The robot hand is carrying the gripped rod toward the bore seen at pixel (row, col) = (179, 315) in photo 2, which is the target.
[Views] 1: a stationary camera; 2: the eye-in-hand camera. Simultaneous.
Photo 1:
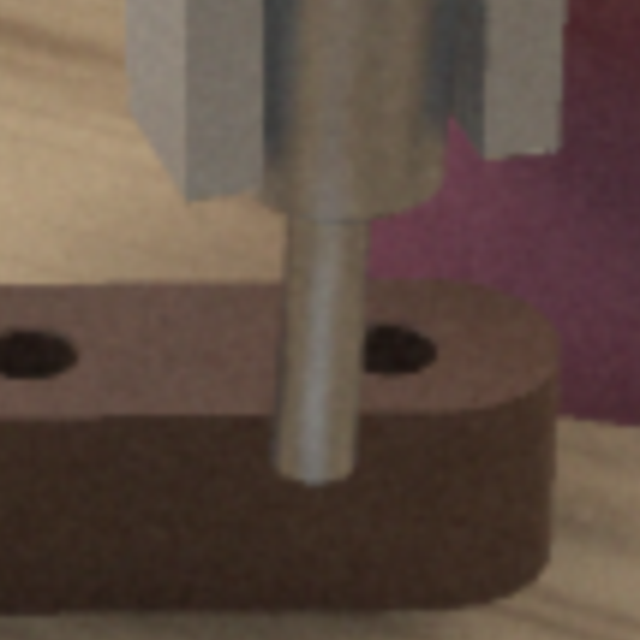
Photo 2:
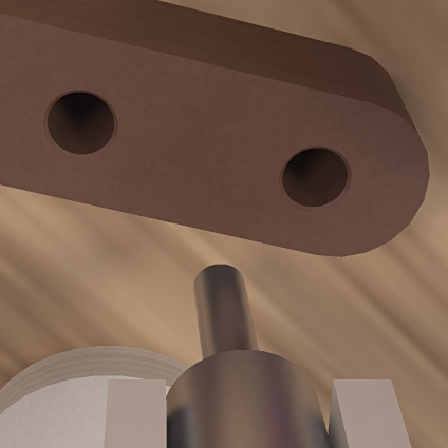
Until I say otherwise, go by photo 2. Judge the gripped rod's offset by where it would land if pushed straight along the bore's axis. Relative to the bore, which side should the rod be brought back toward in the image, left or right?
Right
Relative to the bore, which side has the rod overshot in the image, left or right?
Left
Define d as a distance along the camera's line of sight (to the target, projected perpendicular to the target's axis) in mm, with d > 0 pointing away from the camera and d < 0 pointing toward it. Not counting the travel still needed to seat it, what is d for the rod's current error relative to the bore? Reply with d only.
12.5
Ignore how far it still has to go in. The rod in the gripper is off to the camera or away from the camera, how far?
Away from the camera, 12.5 mm.
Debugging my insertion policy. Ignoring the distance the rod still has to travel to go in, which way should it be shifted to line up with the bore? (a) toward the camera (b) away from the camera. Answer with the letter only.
a
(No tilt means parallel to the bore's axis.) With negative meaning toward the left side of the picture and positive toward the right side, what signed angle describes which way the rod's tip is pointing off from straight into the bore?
-2°
